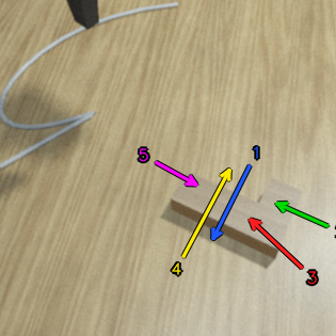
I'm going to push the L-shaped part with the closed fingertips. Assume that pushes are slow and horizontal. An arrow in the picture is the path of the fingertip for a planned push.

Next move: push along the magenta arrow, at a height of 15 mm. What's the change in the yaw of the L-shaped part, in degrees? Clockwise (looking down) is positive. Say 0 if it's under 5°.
0
